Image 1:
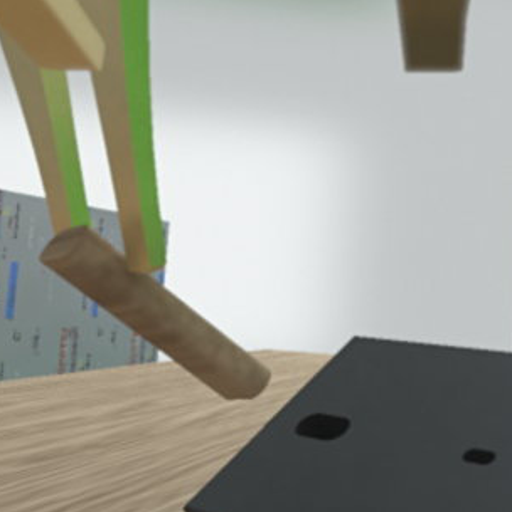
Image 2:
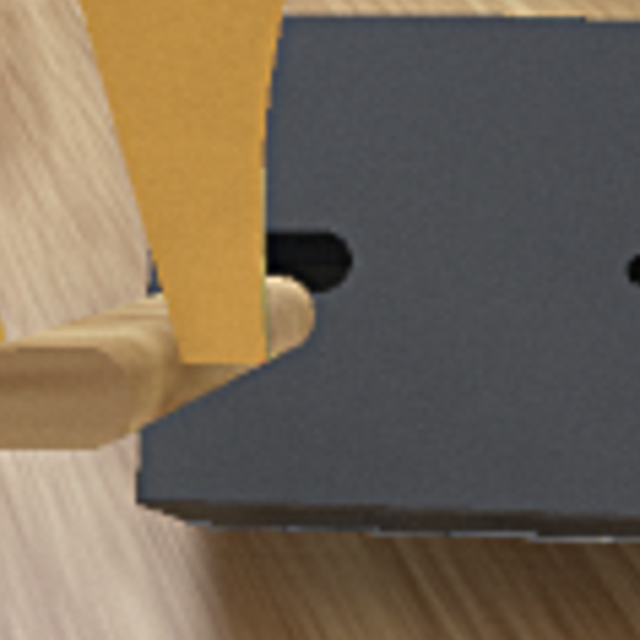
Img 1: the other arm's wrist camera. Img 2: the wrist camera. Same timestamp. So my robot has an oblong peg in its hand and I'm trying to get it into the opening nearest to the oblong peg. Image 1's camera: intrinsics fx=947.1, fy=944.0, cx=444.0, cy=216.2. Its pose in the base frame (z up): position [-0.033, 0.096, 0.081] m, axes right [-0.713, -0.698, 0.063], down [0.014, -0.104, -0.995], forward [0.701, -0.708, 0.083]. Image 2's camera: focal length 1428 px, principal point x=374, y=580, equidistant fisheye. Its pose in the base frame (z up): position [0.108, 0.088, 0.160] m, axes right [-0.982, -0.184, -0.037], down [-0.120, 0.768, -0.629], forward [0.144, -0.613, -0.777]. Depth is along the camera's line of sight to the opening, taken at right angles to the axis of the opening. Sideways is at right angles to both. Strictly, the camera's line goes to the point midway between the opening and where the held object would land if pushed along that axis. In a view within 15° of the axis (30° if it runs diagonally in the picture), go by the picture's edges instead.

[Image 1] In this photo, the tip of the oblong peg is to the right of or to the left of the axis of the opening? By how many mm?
Left, 10.9 mm
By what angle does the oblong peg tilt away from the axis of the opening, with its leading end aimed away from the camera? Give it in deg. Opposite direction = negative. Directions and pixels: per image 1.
4
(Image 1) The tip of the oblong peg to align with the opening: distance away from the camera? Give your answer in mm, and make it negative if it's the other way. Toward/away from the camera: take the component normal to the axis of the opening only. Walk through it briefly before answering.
Image 1: leading end at x=246, y=384, opening at x=322, y=426
Image 2: leading end at x=244, y=314, opening at x=289, y=261
Let g be the gap along the axis, d the offset away from image 1's camera, and s the offset to the right in image 1
s ≈ -10.9 mm
In image 1 it looks 16.1 mm out along the axis: 0.84 g + 0.53 d + 0.01 s = 16.1
In image 2 it looks -3.0 mm out along the axis: 0.29 g + 0.85 d + 0.45 s = -3.0
Solving: g = 22.8 mm, d = -5.5 mm
So: 5.5
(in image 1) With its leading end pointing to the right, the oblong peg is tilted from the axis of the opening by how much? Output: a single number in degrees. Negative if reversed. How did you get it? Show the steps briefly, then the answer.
Leading end at x=246, y=384
50 mm back along its center line: x=70, y=248
If it were straight, that would be at x=146, y=190
The difference has a component of 93.9 px to the left
At about 5.25 px/mm, that's 93.9 / 5.25 = 17.9 mm
Its back end leans asin(17.9 / 50) = 21° that way, so its leading end points to the right
So: 21
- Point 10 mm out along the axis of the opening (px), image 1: x=306, y=394
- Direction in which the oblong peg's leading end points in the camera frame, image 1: [0.59, 0.63, 0.51]
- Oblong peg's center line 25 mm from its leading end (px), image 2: x=163, y=347
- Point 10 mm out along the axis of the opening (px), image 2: x=278, y=240
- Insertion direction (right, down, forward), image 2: [0.08, 0.03, 1.00]
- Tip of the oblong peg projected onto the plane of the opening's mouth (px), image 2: x=274, y=353
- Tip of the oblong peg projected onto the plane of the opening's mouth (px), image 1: x=286, y=460
